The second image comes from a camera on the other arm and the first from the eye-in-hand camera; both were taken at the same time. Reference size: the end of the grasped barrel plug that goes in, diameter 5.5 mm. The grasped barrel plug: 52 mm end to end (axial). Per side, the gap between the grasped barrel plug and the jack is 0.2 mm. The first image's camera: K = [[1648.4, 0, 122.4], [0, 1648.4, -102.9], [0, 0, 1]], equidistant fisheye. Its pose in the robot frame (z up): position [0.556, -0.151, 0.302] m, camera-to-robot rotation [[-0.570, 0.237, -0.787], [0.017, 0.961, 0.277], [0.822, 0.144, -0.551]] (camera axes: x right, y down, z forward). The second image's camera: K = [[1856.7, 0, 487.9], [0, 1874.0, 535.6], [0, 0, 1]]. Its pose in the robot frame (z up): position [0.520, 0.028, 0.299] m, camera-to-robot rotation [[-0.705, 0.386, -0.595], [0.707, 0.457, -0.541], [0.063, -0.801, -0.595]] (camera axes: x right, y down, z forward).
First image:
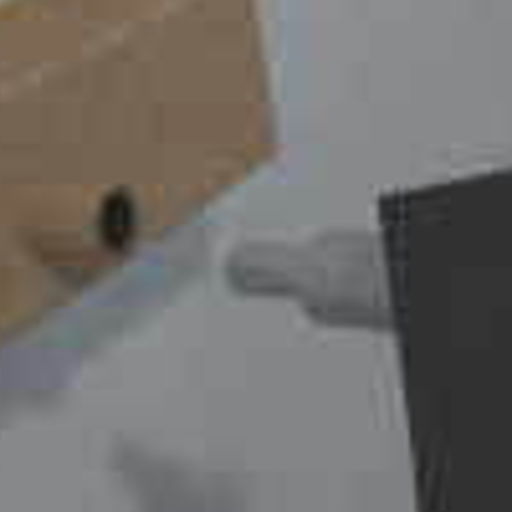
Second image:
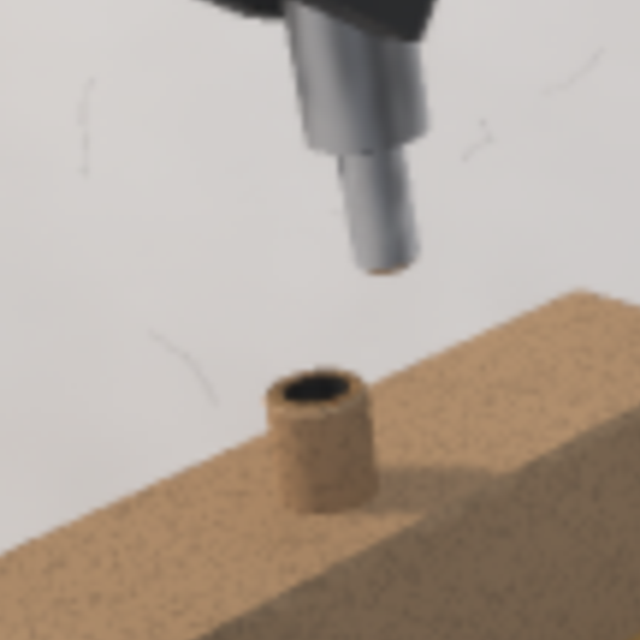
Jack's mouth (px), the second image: x=315, y=389
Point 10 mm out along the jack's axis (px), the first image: x=197, y=229
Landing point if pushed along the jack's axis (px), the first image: x=150, y=258
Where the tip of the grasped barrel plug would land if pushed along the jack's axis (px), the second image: x=401, y=388
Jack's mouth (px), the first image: x=116, y=222
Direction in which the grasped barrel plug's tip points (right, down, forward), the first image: [-0.77, 0.05, 0.63]
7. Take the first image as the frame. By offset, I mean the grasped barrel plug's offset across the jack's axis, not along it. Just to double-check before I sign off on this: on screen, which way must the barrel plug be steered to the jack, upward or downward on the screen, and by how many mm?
Upward, 3 mm
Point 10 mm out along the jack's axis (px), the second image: x=300, y=276
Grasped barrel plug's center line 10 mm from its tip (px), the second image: x=369, y=145
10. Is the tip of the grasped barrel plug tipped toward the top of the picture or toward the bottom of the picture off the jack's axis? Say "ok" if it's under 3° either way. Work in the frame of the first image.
ok
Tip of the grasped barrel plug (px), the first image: x=236, y=266
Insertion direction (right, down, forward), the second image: [0.08, 0.88, 0.48]
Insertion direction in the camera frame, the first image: [-0.80, 0.05, 0.59]
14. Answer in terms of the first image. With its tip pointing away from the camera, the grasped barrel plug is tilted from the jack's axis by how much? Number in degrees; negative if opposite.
2.7
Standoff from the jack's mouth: 11 mm
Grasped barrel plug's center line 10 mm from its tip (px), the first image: x=319, y=275
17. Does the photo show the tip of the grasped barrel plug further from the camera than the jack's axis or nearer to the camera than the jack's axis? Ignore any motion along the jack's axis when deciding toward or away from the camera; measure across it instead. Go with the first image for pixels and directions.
Further
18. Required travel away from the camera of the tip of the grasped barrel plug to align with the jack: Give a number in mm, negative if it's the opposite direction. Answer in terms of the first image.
-7
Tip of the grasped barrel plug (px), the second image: x=388, y=265
